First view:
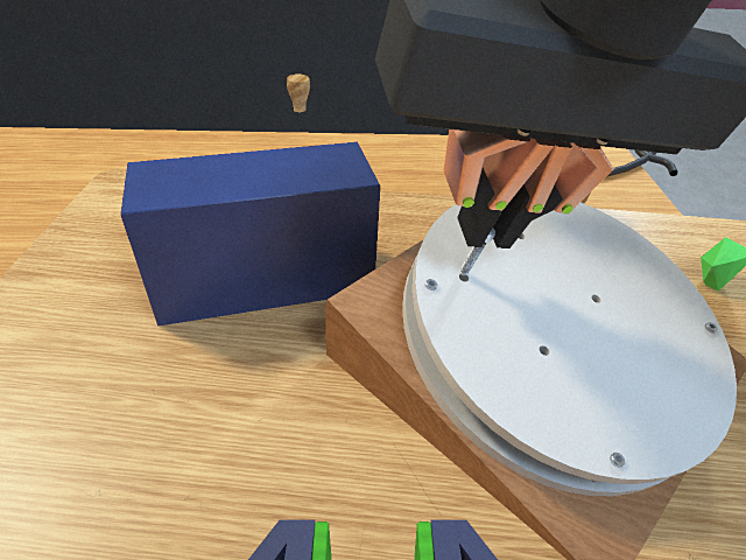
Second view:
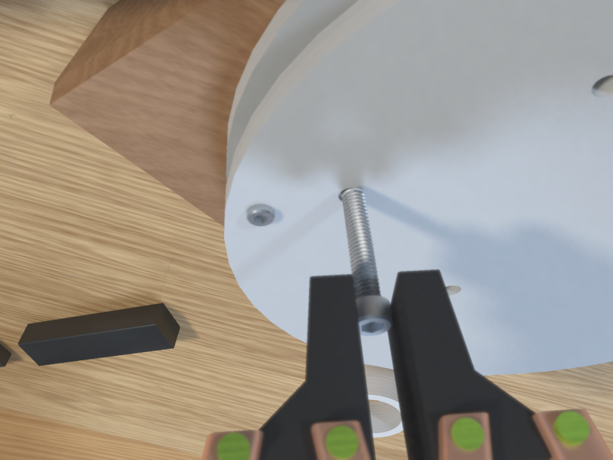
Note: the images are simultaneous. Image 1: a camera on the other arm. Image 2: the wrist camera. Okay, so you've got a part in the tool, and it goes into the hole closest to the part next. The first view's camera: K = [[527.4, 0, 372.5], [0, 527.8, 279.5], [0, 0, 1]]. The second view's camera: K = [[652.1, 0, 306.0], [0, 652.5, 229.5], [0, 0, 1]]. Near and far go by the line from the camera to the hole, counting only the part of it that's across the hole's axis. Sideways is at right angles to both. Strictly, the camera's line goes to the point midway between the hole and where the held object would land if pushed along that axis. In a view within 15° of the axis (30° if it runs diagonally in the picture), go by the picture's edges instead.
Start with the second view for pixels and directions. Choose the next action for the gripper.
Move the part 2 mm away from the camera. Then slide it straight in.
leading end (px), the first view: (464,272)
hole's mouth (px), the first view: (463,277)
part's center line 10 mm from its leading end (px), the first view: (471,259)
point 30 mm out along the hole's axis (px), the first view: (486,239)
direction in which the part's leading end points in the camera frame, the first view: [-0.24, 0.62, 0.74]
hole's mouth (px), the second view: (351,195)
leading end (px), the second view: (353,195)
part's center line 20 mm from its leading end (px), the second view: (364,276)
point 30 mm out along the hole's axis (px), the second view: (364,323)
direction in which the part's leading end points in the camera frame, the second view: [-0.07, -0.80, 0.59]
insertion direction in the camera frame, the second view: [-0.04, -0.83, 0.56]
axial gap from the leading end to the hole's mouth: 2 mm
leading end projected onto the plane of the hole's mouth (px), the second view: (352,188)
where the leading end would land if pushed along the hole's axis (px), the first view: (463,273)
